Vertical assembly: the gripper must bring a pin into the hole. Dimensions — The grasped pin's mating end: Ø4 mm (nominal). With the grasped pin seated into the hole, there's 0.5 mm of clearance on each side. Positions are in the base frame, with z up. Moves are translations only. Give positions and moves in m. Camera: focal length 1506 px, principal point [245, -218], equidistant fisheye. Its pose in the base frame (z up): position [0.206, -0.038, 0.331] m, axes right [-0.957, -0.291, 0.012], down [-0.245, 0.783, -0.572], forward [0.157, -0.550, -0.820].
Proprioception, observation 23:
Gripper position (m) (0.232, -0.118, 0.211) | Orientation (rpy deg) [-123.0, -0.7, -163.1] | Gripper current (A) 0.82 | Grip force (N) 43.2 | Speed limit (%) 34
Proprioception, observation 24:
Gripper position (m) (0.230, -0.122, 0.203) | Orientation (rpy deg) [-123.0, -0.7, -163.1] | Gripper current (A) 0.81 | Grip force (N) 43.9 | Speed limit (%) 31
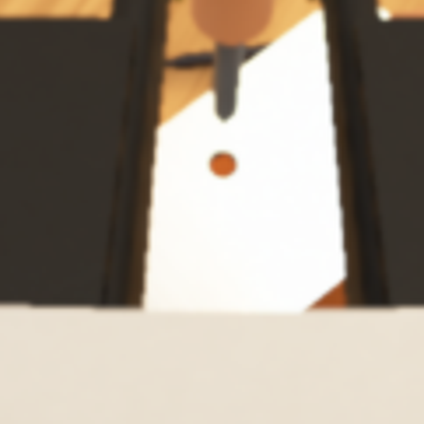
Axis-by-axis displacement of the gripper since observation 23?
(-0.002, -0.004, -0.008)

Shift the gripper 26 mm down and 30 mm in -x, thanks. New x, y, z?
(0.200, -0.122, 0.177)
